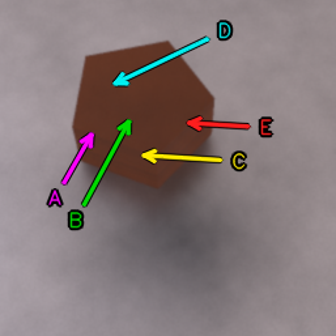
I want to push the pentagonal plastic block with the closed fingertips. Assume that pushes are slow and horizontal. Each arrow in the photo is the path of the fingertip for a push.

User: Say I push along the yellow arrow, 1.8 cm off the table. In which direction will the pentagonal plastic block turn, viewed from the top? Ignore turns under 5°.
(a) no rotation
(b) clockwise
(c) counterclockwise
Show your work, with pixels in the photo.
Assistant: The push goes from (220, 160) to (144, 155).
In the photo, it goes mostly left.
The center of mass is at (140, 112).
The push's line passes below the center of mass.
Pushing left, below the center of mass, turns it clockwise.
Answer: b
